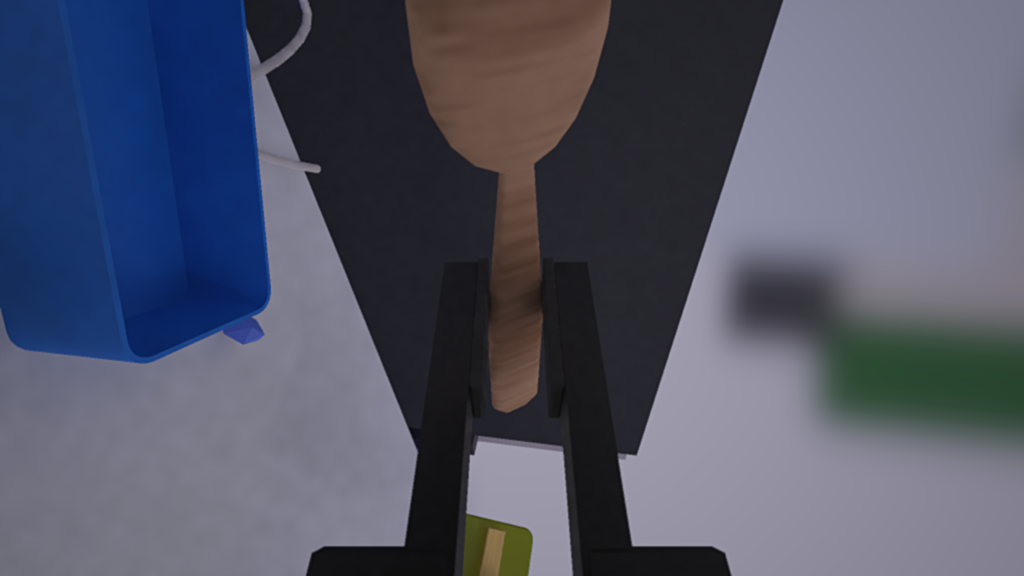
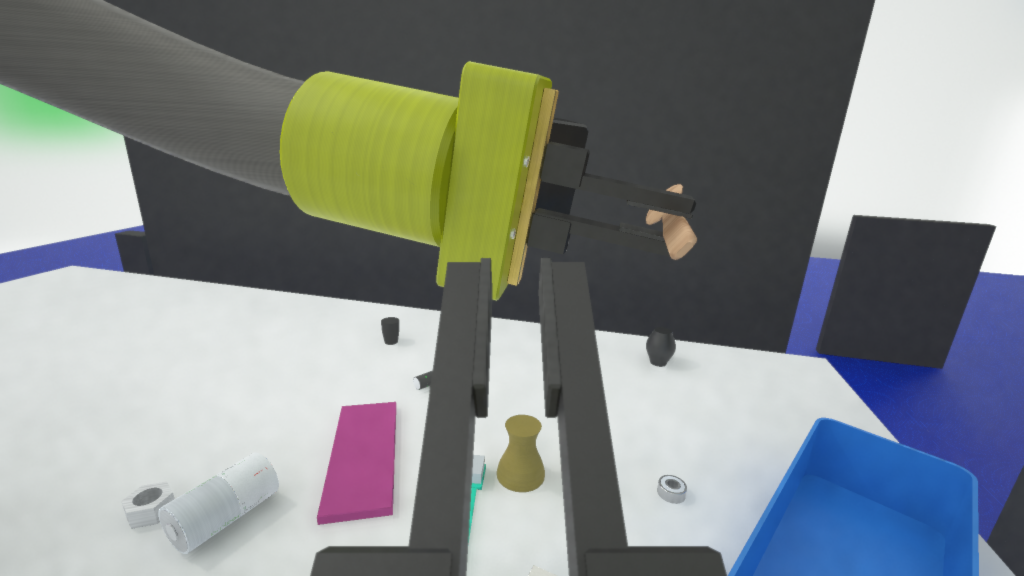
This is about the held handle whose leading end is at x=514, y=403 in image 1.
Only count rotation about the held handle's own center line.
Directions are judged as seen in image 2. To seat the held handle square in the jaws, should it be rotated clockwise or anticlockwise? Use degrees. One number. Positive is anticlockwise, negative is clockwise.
27.3
